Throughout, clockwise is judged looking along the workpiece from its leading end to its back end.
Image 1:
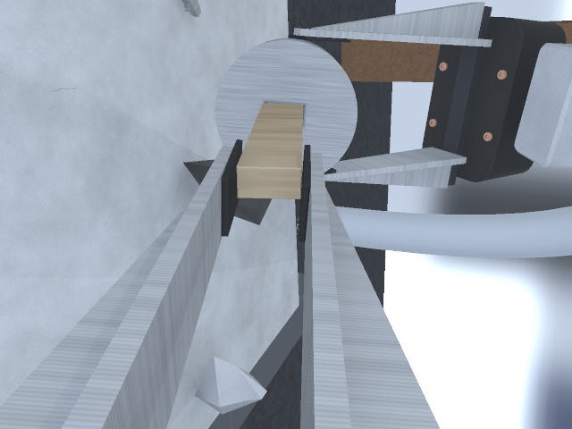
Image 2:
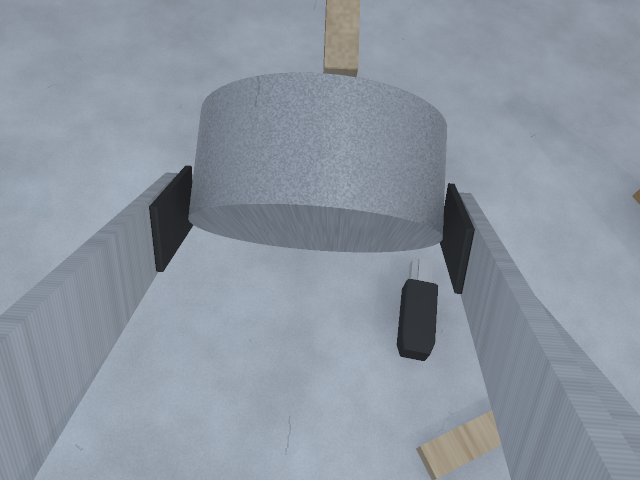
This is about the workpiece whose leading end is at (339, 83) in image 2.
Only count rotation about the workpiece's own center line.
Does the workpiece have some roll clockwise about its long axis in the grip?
Yes

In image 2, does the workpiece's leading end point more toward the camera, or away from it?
Toward
